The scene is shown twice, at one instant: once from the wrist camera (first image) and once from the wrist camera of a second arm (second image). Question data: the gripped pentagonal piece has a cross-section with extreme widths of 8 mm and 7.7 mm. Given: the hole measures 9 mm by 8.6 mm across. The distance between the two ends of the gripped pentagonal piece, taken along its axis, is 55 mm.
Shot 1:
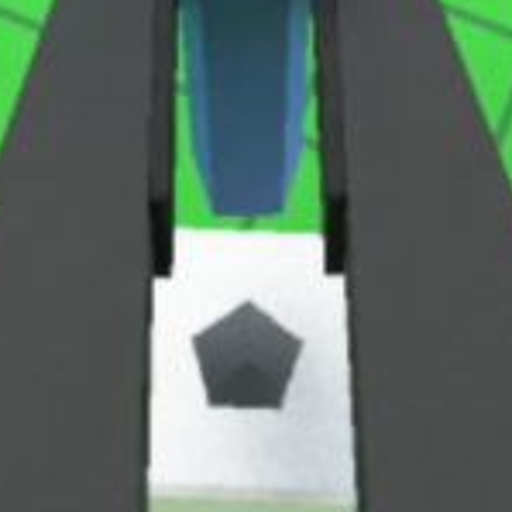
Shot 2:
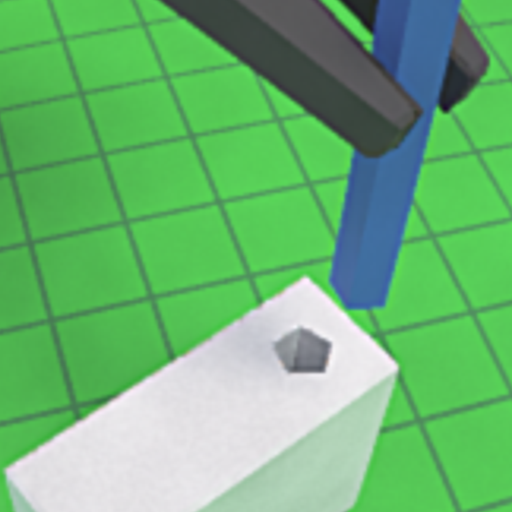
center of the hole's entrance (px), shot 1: (246, 358)
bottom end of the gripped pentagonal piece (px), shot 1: (247, 169)
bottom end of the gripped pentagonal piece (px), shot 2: (360, 287)
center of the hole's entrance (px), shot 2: (303, 350)
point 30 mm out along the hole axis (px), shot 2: (327, 218)
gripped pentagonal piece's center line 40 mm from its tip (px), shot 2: (412, 52)
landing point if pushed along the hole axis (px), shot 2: (337, 384)
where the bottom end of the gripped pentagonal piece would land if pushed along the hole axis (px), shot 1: (248, 266)
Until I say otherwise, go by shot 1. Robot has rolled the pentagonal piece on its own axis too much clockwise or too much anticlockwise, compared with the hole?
anticlockwise
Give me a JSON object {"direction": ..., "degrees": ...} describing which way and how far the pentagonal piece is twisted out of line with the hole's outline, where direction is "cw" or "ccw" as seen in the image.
{"direction": "ccw", "degrees": 3}
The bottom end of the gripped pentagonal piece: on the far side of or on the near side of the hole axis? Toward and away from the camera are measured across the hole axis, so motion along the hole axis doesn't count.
far side
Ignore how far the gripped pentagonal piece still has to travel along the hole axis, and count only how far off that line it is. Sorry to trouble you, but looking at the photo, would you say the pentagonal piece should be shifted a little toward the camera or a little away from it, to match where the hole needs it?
toward
